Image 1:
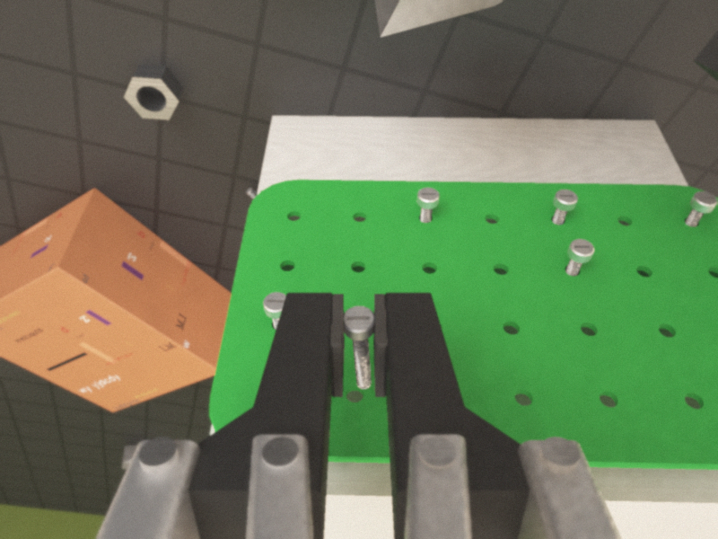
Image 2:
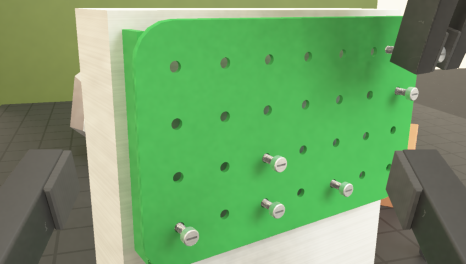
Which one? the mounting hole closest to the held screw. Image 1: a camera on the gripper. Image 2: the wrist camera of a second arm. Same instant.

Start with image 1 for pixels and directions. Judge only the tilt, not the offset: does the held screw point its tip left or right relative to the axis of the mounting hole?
Right
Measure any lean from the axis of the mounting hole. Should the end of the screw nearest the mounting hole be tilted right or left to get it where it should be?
left
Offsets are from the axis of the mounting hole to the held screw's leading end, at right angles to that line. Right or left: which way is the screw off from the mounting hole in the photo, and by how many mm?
Right, 1.9 mm
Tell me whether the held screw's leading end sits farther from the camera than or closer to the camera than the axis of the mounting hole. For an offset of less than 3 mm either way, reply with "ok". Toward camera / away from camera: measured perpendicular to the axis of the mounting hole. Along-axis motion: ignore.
ok
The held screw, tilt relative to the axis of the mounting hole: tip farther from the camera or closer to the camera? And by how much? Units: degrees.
Farther, 1°
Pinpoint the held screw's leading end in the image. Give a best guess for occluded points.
(363, 383)
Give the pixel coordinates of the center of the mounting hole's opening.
(354, 394)
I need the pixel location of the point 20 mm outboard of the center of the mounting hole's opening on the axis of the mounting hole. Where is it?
(354, 342)
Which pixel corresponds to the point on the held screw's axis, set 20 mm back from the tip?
(359, 327)
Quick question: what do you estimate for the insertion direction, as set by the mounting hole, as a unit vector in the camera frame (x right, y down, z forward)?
[0.00, 0.65, 0.76]
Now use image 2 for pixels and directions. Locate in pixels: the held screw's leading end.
(387, 49)
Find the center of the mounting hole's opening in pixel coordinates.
(373, 51)
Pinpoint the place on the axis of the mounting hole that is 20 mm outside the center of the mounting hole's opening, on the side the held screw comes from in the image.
(416, 56)
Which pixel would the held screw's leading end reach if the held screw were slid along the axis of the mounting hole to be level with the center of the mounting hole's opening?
(371, 47)
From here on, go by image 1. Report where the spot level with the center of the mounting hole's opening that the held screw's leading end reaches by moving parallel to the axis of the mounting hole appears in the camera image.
(363, 401)
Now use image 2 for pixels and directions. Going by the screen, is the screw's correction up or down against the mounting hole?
The correction is down on the screen.
